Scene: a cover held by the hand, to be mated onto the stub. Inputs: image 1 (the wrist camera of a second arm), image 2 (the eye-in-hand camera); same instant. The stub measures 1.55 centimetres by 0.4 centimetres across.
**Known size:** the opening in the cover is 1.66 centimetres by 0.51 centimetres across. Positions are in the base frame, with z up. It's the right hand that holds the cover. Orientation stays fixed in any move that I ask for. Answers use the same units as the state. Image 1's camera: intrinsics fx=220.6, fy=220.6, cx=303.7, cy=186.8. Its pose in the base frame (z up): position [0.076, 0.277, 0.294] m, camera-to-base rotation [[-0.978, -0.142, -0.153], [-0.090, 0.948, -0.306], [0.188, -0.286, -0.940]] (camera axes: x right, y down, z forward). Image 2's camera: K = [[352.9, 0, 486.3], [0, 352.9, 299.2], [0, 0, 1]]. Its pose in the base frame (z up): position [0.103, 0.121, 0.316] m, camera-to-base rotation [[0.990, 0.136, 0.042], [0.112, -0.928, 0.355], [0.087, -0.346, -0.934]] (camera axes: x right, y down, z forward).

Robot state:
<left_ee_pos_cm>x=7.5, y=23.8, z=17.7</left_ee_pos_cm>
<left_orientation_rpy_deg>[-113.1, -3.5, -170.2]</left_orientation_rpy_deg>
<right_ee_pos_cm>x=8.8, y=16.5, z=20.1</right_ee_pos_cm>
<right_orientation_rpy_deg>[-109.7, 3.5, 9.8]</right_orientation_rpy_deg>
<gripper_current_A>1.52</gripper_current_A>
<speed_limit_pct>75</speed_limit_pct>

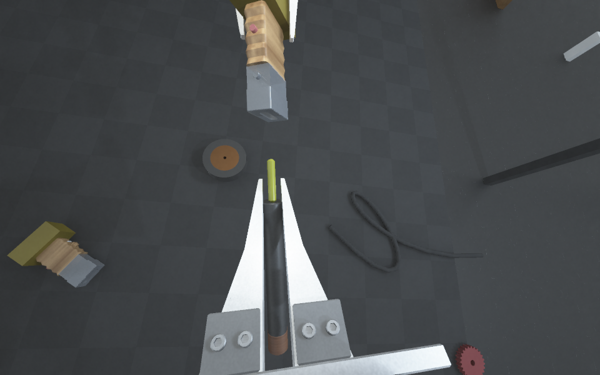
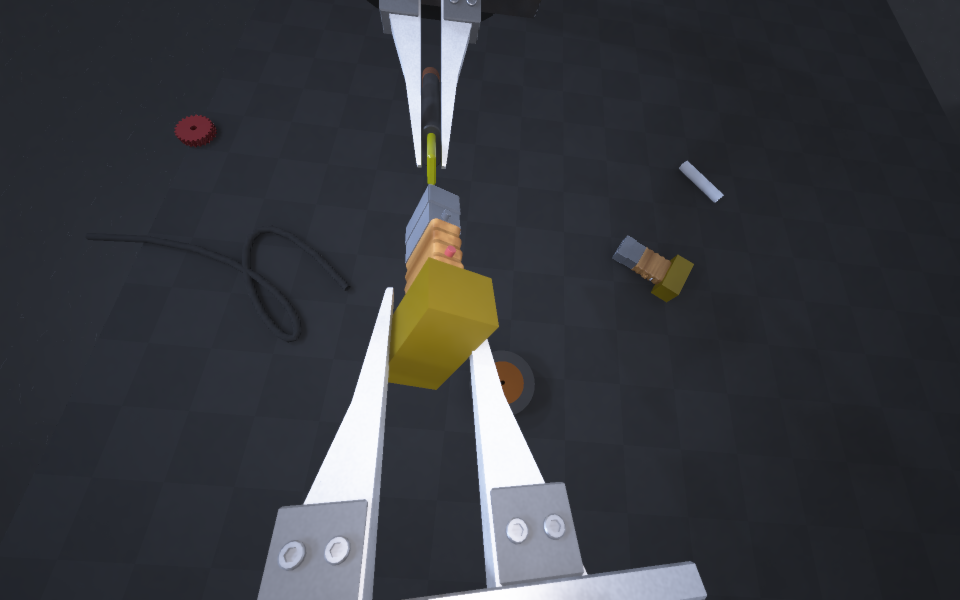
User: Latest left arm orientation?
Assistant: [-113.1, -3.5, -170.2]
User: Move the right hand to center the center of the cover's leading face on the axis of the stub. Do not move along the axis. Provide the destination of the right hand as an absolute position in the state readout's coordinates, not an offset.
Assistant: x=8.8, y=16.7, z=20.5
